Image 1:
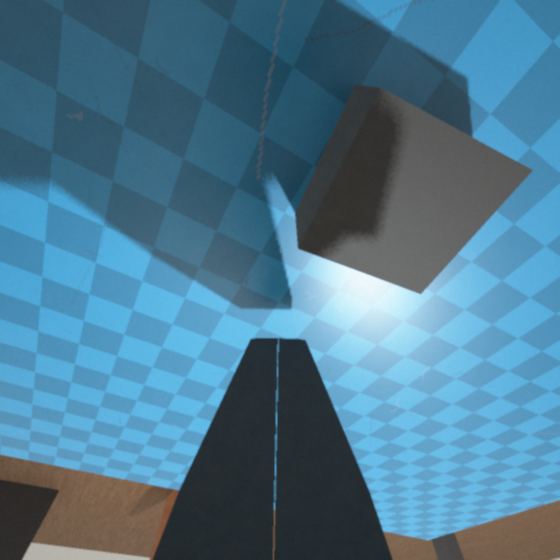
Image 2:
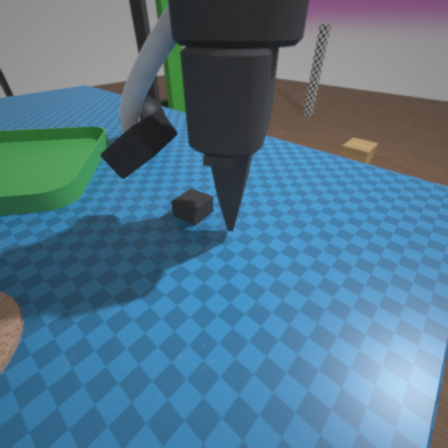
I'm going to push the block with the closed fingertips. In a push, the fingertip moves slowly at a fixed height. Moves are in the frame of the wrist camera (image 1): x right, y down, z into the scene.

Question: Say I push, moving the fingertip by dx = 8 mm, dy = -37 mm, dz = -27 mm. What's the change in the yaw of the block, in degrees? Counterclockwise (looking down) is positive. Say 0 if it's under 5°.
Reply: -32
